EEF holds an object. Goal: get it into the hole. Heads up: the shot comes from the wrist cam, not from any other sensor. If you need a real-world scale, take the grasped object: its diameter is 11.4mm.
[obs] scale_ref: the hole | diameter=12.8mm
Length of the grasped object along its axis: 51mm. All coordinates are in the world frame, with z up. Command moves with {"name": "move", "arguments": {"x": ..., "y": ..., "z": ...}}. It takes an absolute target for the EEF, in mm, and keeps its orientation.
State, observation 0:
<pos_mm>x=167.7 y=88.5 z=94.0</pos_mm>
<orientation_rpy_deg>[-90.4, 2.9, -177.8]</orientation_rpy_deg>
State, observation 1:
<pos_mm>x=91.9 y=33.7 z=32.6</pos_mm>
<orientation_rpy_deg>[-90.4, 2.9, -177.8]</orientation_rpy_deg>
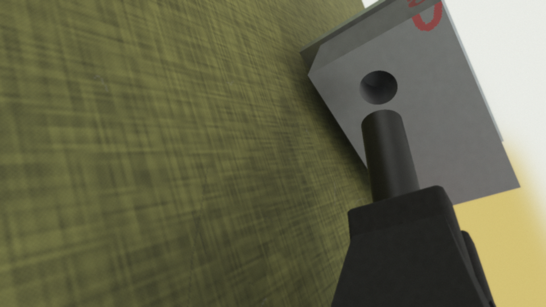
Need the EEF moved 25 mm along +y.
{"name": "move", "arguments": {"x": 91.9, "y": 58.7, "z": 32.6}}
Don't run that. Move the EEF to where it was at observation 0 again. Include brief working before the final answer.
Now at x=91.9 y=33.7 z=32.6
Move by x=75.8 y=54.8 z=61.4
x: 91.9 + 75.8 = 167.7
y: 33.7 + 54.8 = 88.5
z: 32.6 + 61.4 = 94.0
Final answer: {"name": "move", "arguments": {"x": 167.7, "y": 88.5, "z": 94.0}}
